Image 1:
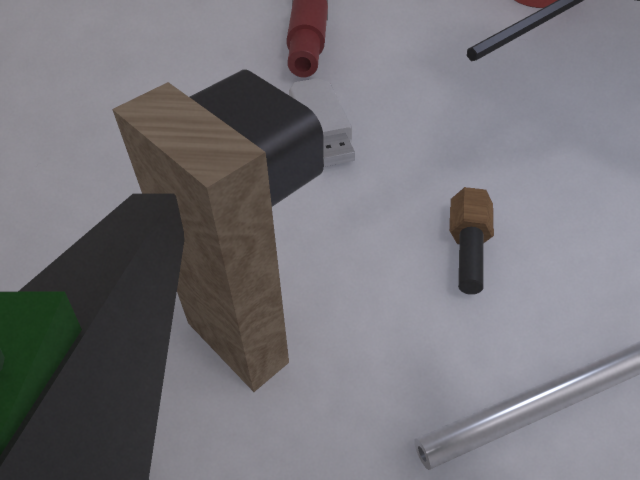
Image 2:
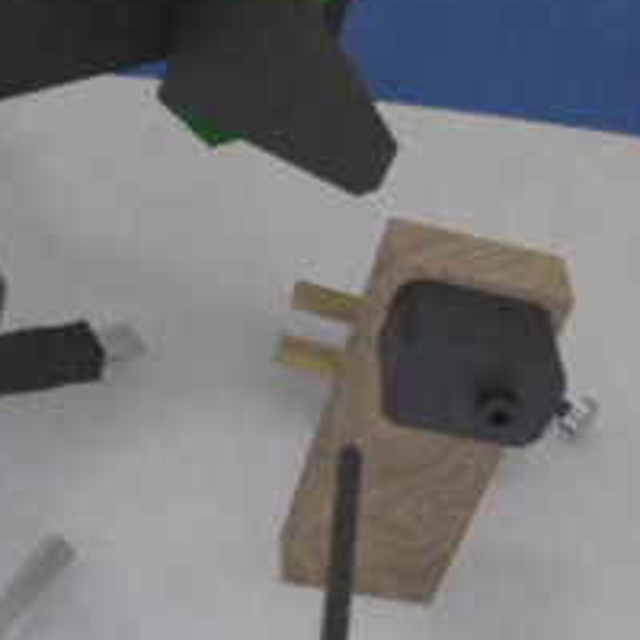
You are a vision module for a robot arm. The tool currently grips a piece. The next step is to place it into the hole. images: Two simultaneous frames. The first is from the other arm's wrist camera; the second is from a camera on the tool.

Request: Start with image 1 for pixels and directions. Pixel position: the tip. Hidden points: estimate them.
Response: (471, 55)
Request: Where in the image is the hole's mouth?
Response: (281, 109)
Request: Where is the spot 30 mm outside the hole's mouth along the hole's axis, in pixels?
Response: (372, 57)
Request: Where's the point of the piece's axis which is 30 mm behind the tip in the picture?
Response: (560, 6)
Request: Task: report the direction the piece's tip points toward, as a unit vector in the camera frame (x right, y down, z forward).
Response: [-0.78, 0.50, -0.39]
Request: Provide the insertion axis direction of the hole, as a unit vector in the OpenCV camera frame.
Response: [-0.72, 0.53, -0.44]
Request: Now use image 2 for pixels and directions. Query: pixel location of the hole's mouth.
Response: (499, 418)
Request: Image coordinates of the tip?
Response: (350, 452)
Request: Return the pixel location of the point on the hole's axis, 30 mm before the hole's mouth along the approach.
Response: (522, 564)
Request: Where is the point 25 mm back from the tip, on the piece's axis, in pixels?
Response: (337, 600)
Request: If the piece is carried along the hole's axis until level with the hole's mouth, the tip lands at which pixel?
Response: (345, 314)
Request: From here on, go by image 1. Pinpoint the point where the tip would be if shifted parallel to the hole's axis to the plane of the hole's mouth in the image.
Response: (376, 115)
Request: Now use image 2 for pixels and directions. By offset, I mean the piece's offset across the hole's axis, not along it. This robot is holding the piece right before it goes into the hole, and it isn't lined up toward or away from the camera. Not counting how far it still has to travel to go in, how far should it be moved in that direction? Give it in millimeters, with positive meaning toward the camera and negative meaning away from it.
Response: -22 mm
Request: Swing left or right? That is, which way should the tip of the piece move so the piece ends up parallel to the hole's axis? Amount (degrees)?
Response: Left, 4°
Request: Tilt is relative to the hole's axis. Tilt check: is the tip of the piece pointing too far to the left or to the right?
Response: right
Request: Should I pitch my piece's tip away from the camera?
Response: No.
